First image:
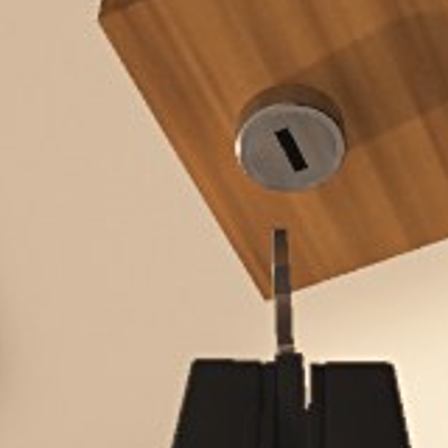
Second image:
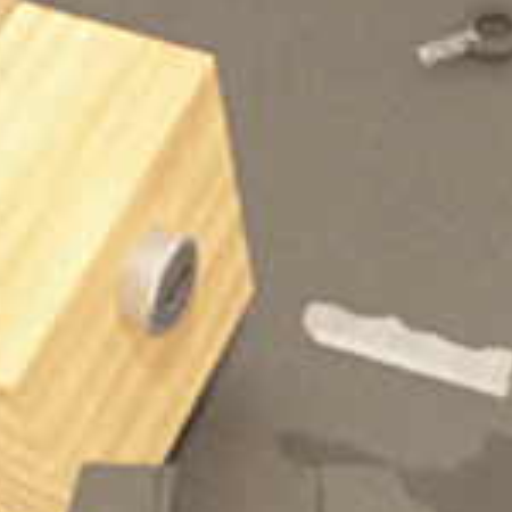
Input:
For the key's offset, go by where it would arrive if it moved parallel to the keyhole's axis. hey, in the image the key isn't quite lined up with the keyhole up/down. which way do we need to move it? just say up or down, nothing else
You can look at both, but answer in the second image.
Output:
down
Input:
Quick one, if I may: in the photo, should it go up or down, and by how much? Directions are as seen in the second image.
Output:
Down, 3 mm
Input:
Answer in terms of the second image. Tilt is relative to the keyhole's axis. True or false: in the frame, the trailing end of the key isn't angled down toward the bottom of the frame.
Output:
True
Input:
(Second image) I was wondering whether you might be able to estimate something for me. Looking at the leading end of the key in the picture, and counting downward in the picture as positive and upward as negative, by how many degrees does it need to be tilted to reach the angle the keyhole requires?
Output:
-2°
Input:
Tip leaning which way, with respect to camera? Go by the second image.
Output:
Toward the camera.
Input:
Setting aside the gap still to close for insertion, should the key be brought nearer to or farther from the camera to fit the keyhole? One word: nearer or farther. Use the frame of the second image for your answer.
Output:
farther
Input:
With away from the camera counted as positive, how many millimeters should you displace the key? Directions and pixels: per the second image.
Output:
1 mm
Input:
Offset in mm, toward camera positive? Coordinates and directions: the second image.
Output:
1 mm
